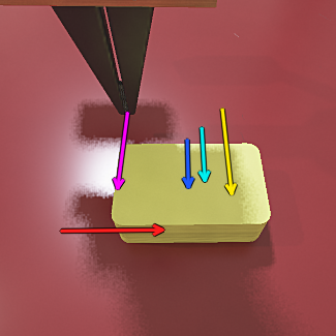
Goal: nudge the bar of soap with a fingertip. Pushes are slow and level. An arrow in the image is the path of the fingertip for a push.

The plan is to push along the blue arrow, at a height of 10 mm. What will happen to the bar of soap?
It slides along with almost no turn.
